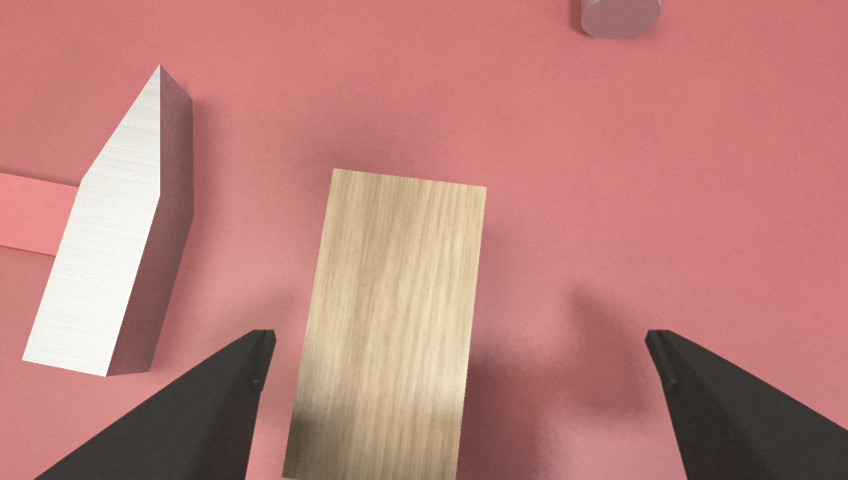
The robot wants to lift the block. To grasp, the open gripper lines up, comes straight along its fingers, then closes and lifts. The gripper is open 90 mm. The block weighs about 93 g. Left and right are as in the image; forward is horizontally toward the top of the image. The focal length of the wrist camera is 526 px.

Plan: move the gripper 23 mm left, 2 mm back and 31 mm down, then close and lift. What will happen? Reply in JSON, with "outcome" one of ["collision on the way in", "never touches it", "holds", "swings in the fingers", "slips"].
{"outcome": "holds"}

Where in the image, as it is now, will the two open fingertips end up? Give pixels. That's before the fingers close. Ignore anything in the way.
[225, 341] and [525, 341]
